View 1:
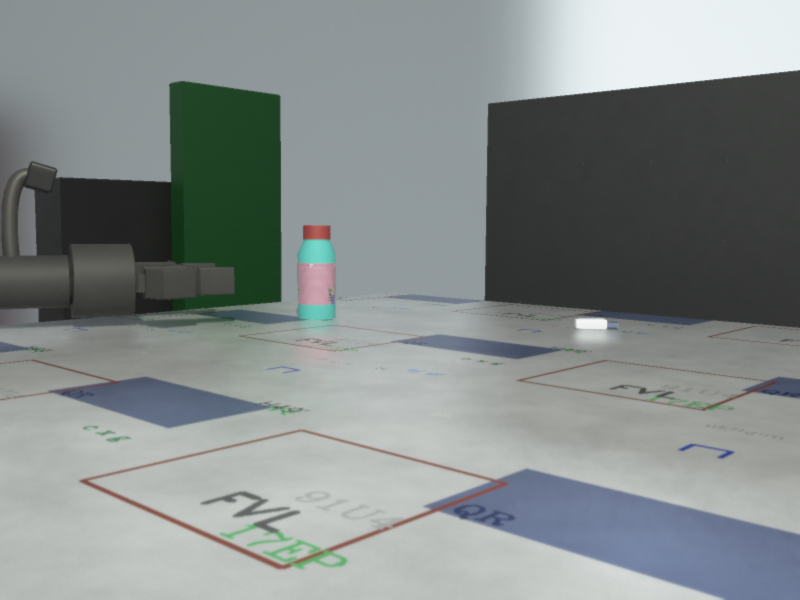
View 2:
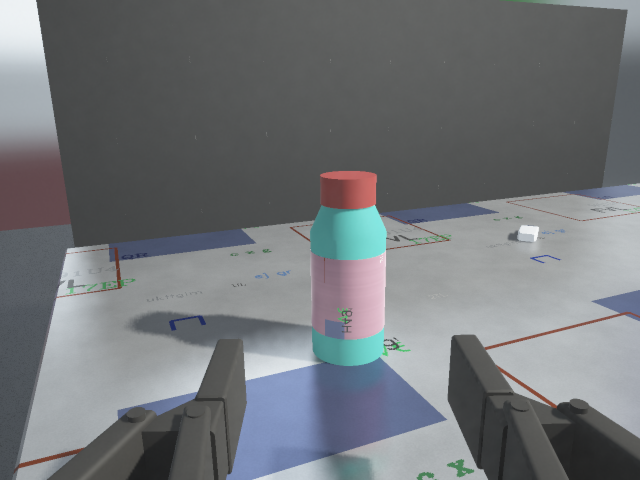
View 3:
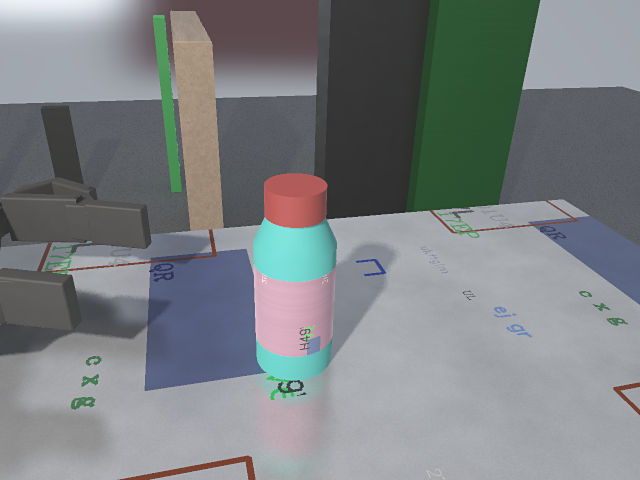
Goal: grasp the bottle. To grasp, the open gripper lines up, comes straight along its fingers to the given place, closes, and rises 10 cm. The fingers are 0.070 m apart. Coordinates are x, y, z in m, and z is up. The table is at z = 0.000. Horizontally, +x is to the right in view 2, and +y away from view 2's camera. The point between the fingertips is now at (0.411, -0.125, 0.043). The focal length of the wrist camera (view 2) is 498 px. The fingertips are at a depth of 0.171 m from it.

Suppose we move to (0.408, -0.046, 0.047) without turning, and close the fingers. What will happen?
A finger catches its edge, and pushes it aside.
